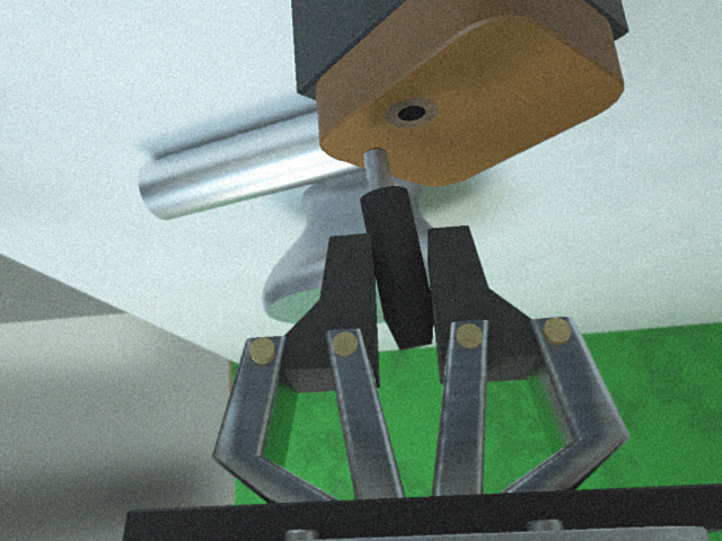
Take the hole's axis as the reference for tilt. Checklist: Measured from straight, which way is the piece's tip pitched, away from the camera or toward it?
The tip is pitched 3.3° toward the camera.

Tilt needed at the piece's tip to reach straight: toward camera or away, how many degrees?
Away, 3.3°

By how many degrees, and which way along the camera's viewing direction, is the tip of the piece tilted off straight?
3.3° toward the camera

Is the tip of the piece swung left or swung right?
It's swung left.

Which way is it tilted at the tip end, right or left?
left

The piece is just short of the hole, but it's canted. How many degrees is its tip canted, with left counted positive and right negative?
+5.7°

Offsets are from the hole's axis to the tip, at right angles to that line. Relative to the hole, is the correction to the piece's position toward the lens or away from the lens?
Toward the lens

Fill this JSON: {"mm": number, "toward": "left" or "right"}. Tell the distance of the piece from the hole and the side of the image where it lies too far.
{"mm": 9.3, "toward": "left"}

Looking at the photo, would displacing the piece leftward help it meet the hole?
No

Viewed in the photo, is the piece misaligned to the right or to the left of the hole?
Left
